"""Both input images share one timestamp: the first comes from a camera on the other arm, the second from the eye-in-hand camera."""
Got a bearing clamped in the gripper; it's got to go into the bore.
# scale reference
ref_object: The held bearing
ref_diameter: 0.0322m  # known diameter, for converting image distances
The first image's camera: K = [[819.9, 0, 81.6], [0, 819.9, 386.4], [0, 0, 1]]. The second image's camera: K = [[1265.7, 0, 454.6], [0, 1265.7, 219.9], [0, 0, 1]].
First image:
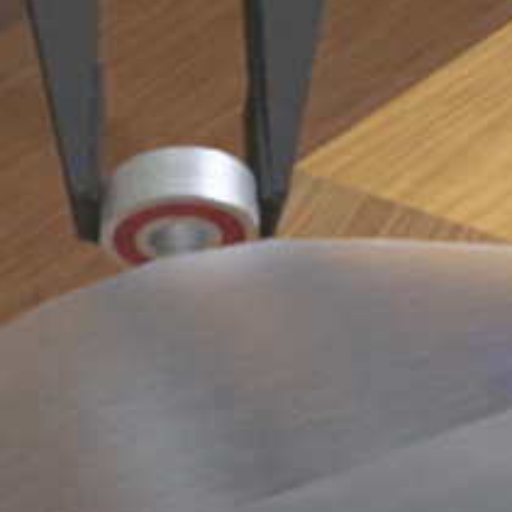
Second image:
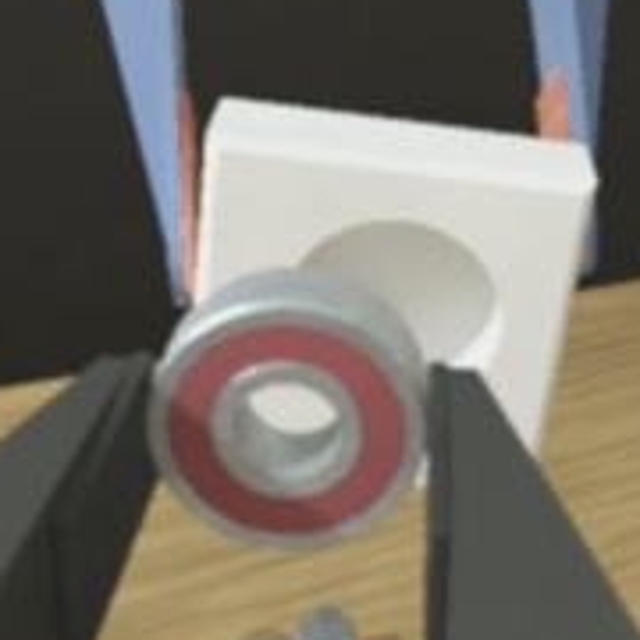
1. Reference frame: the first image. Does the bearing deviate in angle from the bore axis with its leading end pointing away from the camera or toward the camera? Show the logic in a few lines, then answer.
Leading end at (178, 240)
10 mm back along its center line: (177, 199)
If it were straight, that would be at (176, 201)
The difference has a component of 2.3 px toward the camera
At about 3.03 px/mm, that's 2.3 / 3.03 = 0.8 mm
Its back end leans asin(0.8 / 10) = 5° that way, so its leading end points away from the camera
Answer: away

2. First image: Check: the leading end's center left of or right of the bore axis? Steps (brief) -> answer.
Leading end at (178, 240), bore at (125, 395)
Gap along the axis ≈ 31.4 mm
Pushed straight in, it lands at (184, 377)
Its miss has a component of 59.1 px right
Scale that way ≈ 5.2 px/mm
Offset = 59.1 / 5.2 = 11.4 mm
Answer: right

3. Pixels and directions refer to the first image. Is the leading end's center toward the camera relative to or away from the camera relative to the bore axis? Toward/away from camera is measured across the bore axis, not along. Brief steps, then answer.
The first image: leading end at (178, 240), bore at (125, 395)
The second image: leading end at (297, 388), bore at (391, 320)
Let g be the gap along the axis, d the offset away from the first image's camera, and s the offset to the right in the first image
s ≈ 11.4 mm
In the first image it looks 31.7 mm out along the axis: 0.91 g - 0.42 d + 0.02 s = 31.7
In the second image it looks 8.7 mm out along the axis: 0.48 g + 0.88 d - 0.02 s = 8.7
Solving: g = 31.4 mm, d = -7.0 mm
Answer: toward
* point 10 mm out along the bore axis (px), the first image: (125, 350)
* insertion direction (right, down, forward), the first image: [-0.01, 0.90, -0.43]
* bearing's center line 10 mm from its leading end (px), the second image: (288, 428)
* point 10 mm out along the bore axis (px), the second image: (390, 354)
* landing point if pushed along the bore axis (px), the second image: (316, 273)

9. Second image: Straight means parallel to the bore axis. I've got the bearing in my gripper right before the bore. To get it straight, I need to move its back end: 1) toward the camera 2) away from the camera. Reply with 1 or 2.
2

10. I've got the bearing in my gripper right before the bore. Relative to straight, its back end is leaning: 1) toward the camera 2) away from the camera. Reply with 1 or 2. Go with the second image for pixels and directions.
1
